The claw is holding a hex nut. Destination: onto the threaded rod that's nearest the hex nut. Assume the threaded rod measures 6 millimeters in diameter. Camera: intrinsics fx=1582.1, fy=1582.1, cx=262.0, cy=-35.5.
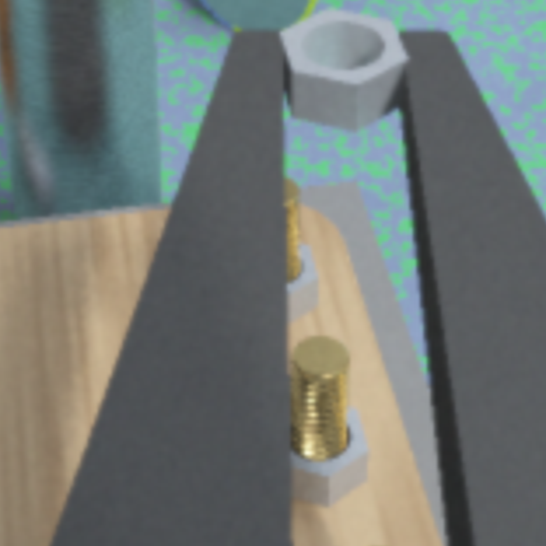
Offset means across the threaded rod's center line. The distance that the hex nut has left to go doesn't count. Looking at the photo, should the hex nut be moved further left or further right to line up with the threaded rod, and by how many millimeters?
Further left, 1.2 mm

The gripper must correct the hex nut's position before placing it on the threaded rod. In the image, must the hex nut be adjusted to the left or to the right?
To the left

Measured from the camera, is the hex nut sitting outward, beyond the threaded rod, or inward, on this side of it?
Inward

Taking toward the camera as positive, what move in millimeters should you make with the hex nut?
-7.3 mm
